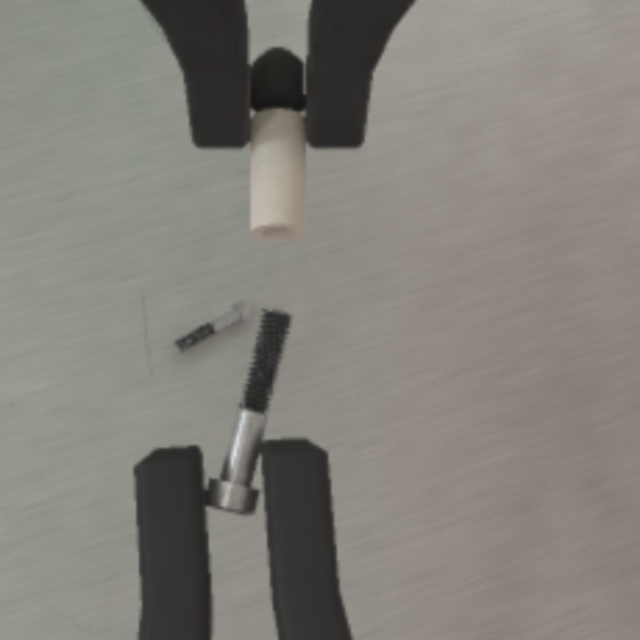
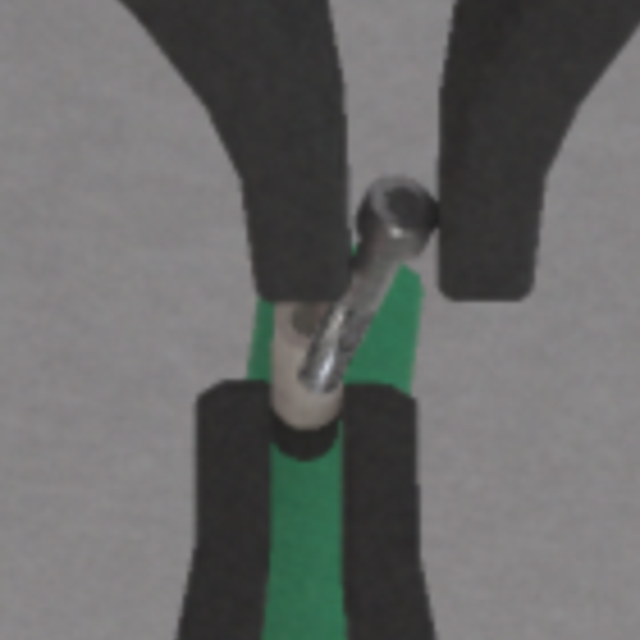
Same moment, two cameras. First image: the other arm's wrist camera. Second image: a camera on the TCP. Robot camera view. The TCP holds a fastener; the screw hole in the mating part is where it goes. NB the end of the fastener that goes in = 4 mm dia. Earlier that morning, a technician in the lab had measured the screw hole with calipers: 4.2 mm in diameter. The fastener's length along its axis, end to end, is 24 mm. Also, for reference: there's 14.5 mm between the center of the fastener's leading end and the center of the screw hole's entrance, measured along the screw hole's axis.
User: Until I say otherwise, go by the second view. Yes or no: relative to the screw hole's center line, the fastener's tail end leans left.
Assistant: no

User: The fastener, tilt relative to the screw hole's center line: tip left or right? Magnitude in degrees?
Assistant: 14° left

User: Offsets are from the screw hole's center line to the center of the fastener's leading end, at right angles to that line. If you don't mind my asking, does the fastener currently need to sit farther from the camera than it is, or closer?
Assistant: farther

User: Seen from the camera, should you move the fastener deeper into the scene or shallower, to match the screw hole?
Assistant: Deeper

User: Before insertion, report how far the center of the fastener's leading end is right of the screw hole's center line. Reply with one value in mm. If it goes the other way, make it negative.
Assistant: 1.0

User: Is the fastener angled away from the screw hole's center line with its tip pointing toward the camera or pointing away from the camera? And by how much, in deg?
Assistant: 7° toward

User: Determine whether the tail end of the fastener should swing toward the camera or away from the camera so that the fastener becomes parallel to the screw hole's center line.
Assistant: toward
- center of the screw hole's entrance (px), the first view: [278, 232]
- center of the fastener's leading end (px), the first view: [278, 312]
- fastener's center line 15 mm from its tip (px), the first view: [247, 433]
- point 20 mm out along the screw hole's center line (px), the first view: [278, 381]
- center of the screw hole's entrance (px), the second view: [311, 318]
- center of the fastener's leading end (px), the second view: [317, 377]
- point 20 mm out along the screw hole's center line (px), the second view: [319, 201]
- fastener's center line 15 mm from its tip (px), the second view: [368, 275]
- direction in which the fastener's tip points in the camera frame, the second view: [-0.32, 0.41, 0.85]
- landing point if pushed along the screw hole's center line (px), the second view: [312, 452]
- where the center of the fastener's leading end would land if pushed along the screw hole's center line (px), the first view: [278, 196]
